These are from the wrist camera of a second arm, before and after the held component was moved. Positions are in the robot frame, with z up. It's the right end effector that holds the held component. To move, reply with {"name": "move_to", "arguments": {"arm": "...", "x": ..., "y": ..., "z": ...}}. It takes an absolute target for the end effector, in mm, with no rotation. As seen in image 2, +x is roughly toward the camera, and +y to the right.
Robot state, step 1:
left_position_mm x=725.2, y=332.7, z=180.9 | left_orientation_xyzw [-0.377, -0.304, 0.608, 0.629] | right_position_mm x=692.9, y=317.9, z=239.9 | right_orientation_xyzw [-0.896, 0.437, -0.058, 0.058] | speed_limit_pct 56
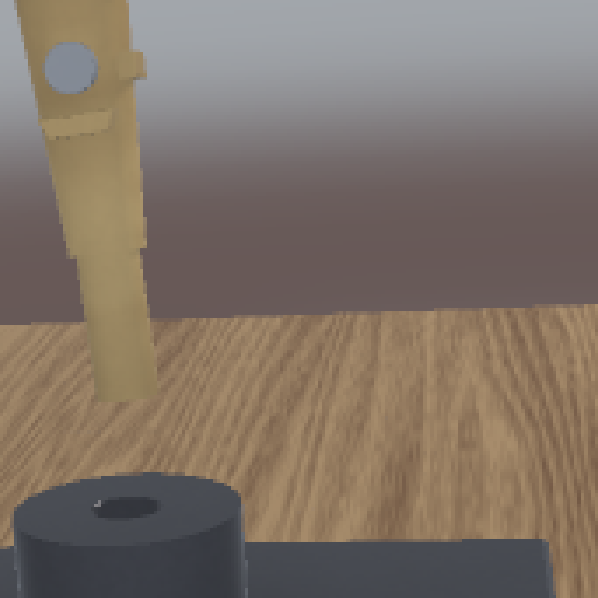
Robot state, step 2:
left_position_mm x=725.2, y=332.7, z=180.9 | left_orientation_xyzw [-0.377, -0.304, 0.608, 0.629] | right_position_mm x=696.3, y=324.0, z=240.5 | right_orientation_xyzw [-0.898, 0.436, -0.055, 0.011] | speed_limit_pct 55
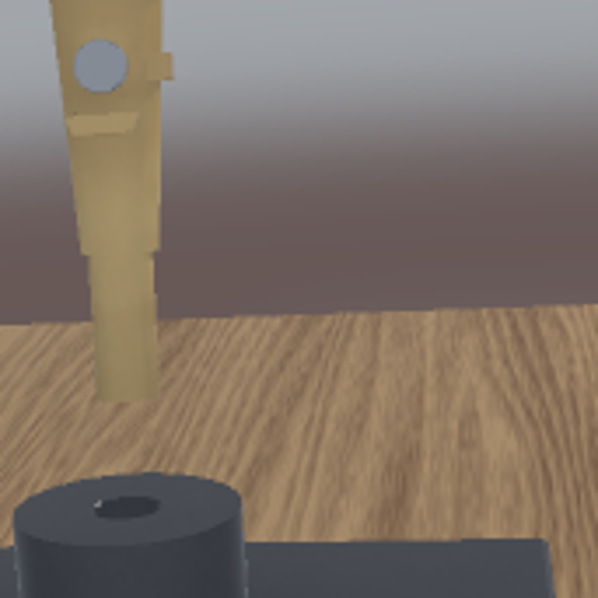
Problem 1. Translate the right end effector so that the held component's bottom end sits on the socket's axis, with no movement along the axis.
{"name": "move_to", "arguments": {"arm": "right", "x": 692.3, "y": 323.6, "z": 240.5}}
